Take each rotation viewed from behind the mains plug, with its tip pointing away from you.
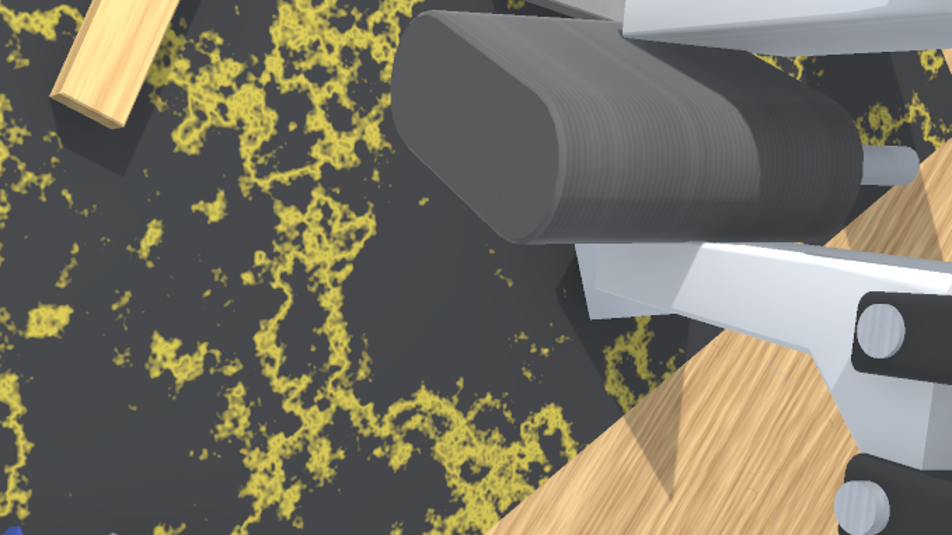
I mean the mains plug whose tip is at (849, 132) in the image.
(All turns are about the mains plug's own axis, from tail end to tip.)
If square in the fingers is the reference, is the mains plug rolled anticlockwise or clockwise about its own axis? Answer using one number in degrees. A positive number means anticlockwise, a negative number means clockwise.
-22.4
